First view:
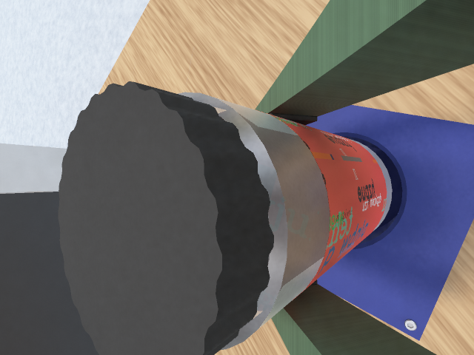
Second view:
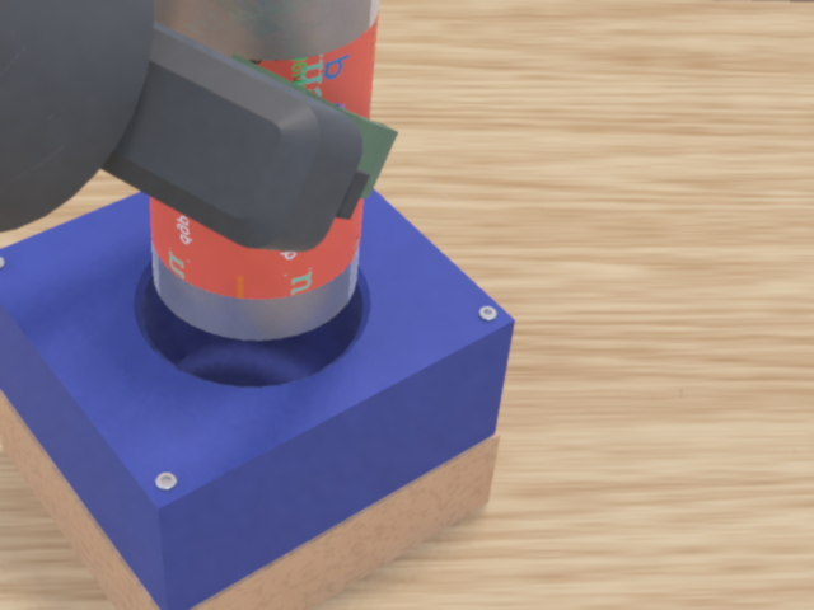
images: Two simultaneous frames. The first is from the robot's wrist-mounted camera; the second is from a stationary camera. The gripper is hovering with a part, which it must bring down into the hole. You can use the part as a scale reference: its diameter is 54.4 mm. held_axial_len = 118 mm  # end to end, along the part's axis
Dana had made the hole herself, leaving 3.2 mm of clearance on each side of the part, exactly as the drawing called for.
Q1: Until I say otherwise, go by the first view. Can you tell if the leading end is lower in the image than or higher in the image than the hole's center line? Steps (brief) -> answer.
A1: Leading end at (333, 189), hole at (337, 190)
Gap along the axis ≈ 9.2 mm
Pushed straight in, it lands at (337, 189)
Its miss has a component of 1.7 px up in the image
Scale that way ≈ 1.8 px/mm
Offset = 1.7 / 1.8 = 0.9 mm
Answer: higher
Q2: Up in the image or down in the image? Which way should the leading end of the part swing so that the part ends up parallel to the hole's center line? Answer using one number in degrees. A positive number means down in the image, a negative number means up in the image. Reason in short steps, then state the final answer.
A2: Leading end at (333, 189)
50 mm back along its center line: (289, 197)
If it were straight, that would be at (298, 194)
The difference has a component of 3.4 px down in the image
At about 2.66 px/mm, that's 3.4 / 2.66 = 1.3 mm
Its rear end leans asin(1.3 / 50) = 1° that way, so its leading end points up in the image
Answer: 1
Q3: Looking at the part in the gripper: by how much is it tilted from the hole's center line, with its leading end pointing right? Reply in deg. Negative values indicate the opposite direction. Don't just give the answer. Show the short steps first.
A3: Leading end at (333, 189)
50 mm back along its center line: (289, 197)
If it were straight, that would be at (298, 194)
The difference has a component of 8.6 px left
At about 2.53 px/mm, that's 8.6 / 2.53 = 3.4 mm
Its rear end leans asin(3.4 / 50) = 4° that way, so its leading end points right
Answer: 4
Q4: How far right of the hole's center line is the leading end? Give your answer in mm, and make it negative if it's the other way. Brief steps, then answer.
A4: Leading end at (333, 189), hole at (337, 190)
Gap along the axis ≈ 9.2 mm
Pushed straight in, it lands at (337, 189)
Its miss has a component of 0.1 px left
Scale that way ≈ 1.88 px/mm
Offset = 0.1 / 1.88 = 0.1 mm
Answer: -0.1
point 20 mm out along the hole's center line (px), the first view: (327, 192)
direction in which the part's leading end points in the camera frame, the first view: [0.62, -0.03, 0.79]
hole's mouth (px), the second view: (253, 298)
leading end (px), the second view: (255, 276)
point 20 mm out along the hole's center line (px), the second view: (252, 246)
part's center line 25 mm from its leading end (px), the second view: (257, 203)
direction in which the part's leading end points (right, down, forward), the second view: [-0.08, 0.75, 0.66]
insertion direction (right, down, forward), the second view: [-0.07, 0.70, 0.71]
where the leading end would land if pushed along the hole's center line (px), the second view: (255, 300)
